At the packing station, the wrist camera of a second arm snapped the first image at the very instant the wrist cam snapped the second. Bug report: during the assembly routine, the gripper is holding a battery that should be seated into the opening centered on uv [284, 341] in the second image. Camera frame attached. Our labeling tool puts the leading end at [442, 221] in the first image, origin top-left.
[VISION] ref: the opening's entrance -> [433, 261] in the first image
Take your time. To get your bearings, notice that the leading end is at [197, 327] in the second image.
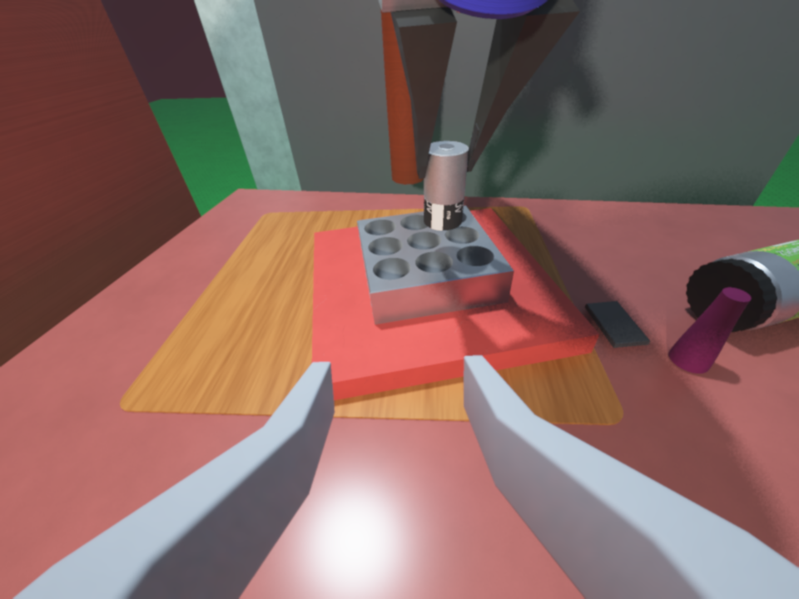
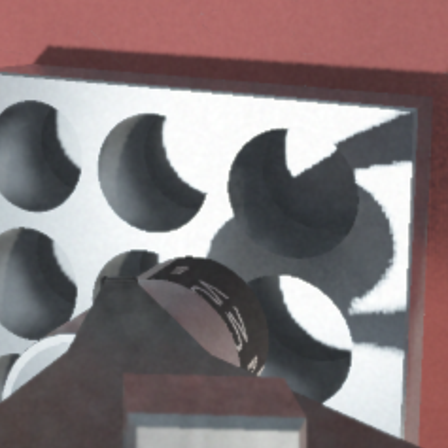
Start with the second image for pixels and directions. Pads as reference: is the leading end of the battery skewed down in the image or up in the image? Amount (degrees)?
Down, 1°
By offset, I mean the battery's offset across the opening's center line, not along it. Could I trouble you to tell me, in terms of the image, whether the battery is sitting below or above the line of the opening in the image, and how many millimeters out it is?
Above, 11.4 mm
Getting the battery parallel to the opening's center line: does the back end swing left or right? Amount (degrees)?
Left, 1°
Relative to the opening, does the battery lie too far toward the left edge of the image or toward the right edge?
It lies too far toward the left edge.
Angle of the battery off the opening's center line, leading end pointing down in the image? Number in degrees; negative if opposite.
1
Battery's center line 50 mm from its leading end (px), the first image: [445, 162]
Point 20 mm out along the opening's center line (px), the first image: [434, 242]
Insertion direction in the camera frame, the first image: [0.06, 0.76, 0.65]
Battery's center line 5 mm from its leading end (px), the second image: [190, 334]
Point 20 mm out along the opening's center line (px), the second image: [263, 368]
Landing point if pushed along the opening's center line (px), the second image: [239, 289]
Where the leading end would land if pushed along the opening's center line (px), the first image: [442, 252]
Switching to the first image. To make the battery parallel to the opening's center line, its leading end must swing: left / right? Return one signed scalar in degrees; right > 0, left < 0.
1
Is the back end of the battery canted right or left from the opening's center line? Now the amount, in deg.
Right, 1°
